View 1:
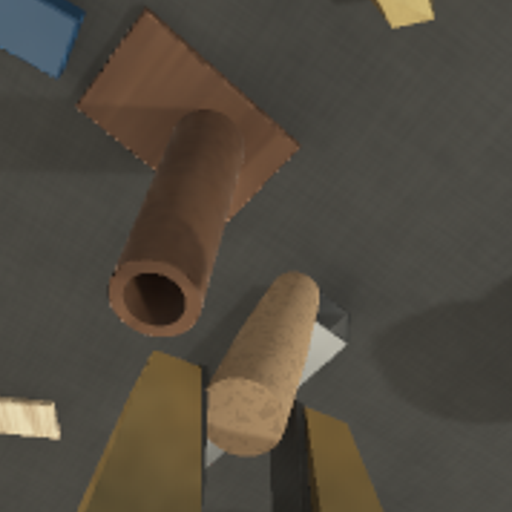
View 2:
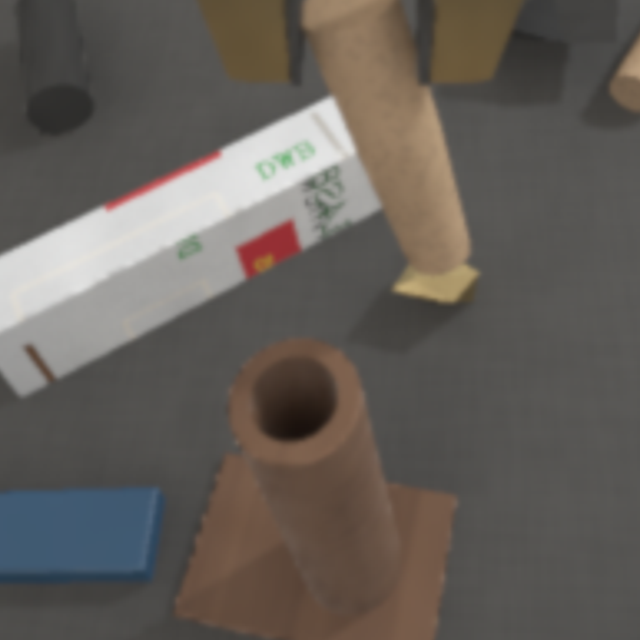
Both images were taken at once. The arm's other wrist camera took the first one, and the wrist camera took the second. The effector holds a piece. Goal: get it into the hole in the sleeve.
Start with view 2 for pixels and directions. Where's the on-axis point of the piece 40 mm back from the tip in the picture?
[361, 37]

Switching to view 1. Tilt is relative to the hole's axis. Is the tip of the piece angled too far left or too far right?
Too far right

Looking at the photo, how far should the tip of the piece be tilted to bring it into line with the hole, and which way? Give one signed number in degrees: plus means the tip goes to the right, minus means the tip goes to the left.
-8°

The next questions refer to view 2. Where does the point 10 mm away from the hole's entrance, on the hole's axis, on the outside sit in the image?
[281, 363]

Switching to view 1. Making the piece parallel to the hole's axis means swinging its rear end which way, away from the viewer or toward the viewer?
away

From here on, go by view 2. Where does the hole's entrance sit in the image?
[293, 398]

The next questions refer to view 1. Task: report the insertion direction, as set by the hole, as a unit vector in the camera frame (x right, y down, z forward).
[0.13, -0.70, 0.70]

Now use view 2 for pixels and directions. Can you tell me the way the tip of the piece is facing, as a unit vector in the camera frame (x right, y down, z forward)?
[0.29, 0.78, 0.56]

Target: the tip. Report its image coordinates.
[438, 251]

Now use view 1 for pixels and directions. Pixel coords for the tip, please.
[294, 296]

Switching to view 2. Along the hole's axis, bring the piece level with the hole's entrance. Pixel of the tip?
[440, 271]

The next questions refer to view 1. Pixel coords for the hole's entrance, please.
[154, 300]

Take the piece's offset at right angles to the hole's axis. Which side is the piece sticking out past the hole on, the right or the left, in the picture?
right

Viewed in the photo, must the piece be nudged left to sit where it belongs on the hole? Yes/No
Yes

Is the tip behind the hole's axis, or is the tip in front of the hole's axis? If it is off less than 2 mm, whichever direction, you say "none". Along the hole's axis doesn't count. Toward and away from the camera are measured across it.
in front

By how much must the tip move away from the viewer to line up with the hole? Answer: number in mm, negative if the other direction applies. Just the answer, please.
13.3

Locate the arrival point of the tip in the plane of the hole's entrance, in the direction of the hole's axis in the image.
[297, 280]

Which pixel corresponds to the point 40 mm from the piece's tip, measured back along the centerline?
[249, 399]

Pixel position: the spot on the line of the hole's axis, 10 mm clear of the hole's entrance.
[143, 330]

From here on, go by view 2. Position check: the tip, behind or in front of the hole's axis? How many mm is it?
behind, 14.9 mm

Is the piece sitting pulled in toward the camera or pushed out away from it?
Pushed out away from the camera, 14.9 mm.

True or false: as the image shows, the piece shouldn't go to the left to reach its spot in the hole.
False

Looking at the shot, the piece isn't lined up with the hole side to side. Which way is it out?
Right
